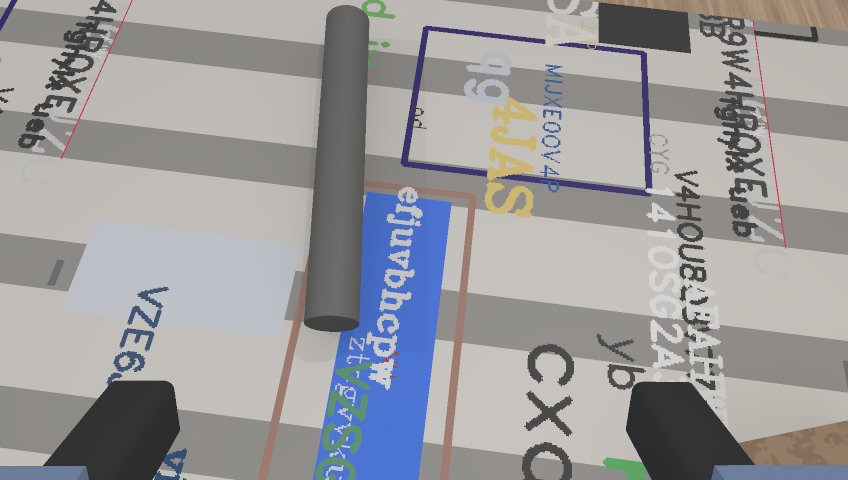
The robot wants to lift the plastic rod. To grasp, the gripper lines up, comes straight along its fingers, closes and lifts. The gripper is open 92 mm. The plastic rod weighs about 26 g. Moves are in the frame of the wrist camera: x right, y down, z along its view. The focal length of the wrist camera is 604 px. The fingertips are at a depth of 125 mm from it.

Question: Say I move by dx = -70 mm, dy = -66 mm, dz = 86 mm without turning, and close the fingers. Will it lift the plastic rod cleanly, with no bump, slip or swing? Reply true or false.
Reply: false
